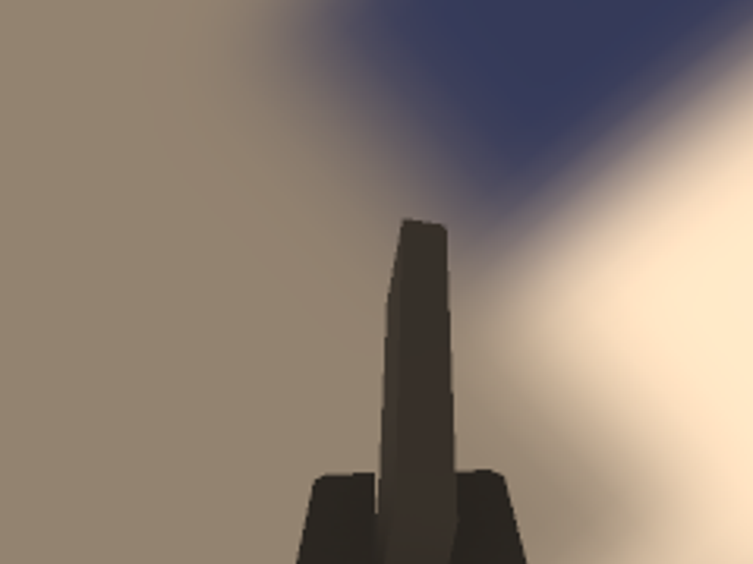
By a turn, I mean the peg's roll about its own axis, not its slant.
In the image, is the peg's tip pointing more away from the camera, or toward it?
away
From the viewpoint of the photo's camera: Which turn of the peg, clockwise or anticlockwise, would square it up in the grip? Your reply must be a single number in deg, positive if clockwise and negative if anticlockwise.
-11
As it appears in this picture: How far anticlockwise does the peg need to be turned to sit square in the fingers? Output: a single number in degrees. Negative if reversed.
11
